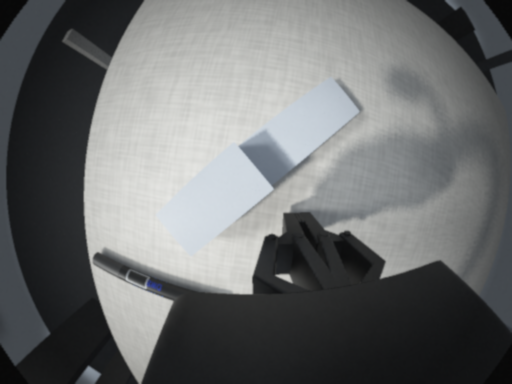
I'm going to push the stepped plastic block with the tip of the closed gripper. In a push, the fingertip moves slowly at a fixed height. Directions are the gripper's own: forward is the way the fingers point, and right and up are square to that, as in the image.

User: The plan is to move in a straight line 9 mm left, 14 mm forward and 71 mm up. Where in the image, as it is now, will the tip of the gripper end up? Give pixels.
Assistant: [285, 130]

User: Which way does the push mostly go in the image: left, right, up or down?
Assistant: up

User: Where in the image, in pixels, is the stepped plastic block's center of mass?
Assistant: [250, 169]

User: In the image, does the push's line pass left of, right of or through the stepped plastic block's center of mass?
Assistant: Right of it

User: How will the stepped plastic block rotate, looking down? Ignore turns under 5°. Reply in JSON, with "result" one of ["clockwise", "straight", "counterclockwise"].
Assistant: {"result": "counterclockwise"}
